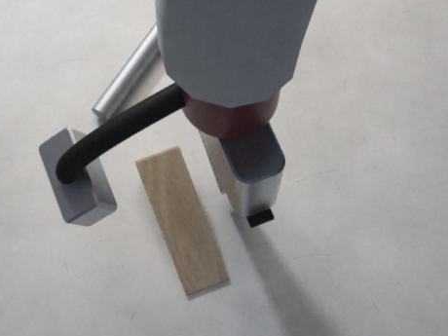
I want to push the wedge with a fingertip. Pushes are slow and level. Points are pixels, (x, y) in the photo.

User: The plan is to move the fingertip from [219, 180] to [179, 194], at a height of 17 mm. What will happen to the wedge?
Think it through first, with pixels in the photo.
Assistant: In the photo, it goes mostly left.
The center of mass is at [176, 206].
The push's line passes above the center of mass.
Pushing left, above the center of mass, turns it counterclockwise.
Answer: It slides, and turns counterclockwise by about 5° (seen from above).
